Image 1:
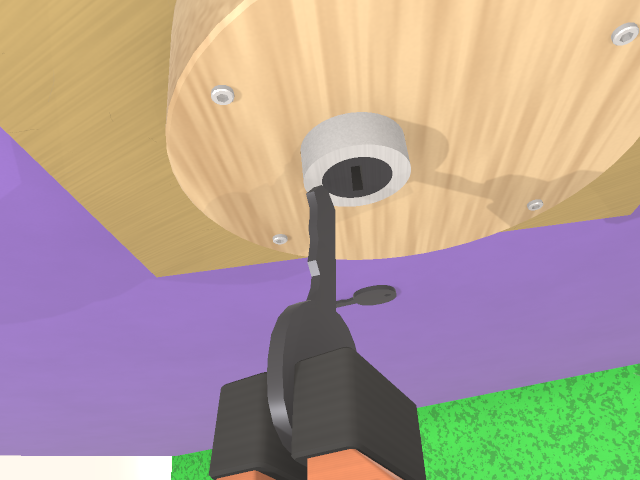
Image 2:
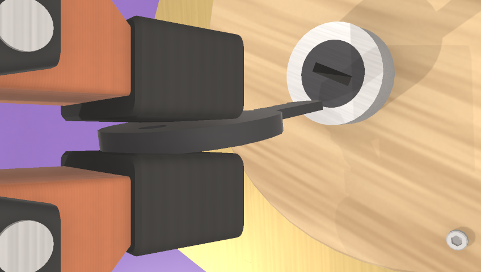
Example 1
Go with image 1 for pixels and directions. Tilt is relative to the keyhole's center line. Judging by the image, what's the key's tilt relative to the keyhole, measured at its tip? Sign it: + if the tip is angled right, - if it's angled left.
6°
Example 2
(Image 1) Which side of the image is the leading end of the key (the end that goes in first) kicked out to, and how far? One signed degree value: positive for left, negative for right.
-6°
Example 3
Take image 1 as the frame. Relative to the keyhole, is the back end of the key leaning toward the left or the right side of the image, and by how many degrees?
Toward the left side, 6 degrees
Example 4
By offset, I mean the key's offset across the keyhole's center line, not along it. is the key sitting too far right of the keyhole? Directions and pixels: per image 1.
no
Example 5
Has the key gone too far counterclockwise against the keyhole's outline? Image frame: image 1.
Yes
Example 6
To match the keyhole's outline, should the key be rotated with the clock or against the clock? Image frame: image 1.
with
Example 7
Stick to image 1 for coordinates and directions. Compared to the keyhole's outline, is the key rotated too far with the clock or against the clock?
against
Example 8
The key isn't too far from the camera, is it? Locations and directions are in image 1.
No, it isn't.
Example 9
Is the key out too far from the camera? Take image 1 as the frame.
No
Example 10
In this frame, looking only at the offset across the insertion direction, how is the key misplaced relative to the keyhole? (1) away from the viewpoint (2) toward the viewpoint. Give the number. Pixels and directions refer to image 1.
2
